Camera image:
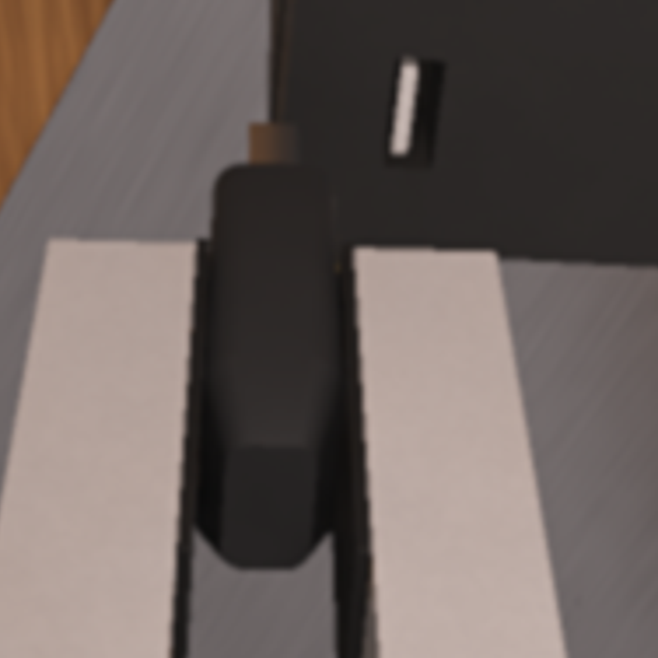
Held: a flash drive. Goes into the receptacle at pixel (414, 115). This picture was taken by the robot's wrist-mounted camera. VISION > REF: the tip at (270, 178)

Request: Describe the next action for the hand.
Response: Shift the flash drive 13.8 mm right and 1.5 mm closer to the camera. Then push it straight in.
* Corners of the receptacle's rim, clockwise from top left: (396, 57), (446, 61), (431, 170), (382, 167)
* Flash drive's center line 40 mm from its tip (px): (268, 455)
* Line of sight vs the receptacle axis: 31°
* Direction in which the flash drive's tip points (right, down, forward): [-0.10, -0.42, 0.90]
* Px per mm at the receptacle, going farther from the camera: 8.9
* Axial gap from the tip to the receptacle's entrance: 7.4 mm
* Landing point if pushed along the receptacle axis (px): (271, 136)
